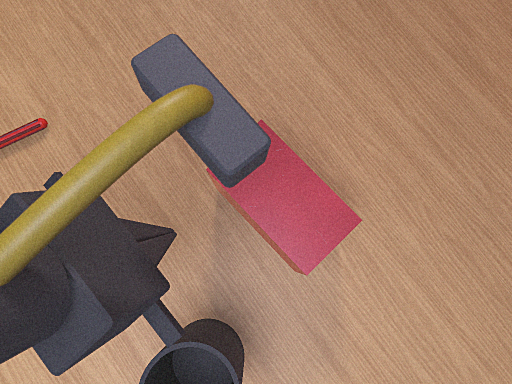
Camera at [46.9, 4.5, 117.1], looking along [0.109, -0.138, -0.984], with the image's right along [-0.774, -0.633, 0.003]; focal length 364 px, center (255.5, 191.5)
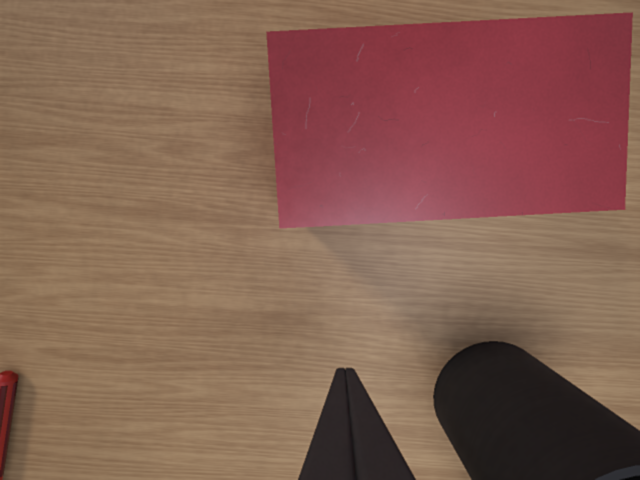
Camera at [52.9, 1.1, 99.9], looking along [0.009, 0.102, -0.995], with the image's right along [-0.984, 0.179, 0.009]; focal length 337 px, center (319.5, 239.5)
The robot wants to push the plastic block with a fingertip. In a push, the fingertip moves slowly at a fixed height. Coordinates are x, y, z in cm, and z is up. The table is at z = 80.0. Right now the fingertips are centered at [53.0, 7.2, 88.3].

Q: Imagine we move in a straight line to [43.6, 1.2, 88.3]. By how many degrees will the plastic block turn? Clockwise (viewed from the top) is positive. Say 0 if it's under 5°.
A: -17
